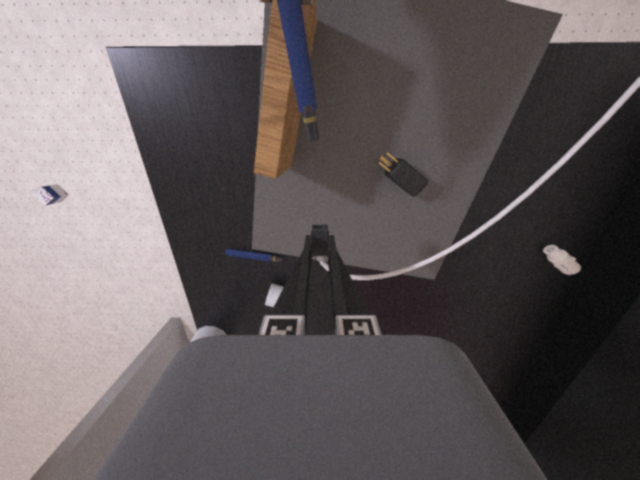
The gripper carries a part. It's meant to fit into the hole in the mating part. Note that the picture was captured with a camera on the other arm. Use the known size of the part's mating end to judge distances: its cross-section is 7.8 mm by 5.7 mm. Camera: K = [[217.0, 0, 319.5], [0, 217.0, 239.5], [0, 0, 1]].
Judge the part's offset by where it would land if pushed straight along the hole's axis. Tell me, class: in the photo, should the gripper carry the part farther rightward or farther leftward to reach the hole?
It should carry it farther rightward.
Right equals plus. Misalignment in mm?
-4 mm
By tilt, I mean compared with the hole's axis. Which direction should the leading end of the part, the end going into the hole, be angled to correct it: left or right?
left
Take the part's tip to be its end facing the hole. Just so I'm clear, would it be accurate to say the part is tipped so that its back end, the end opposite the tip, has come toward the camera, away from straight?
Yes
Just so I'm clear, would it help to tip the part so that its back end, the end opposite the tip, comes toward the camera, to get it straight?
No
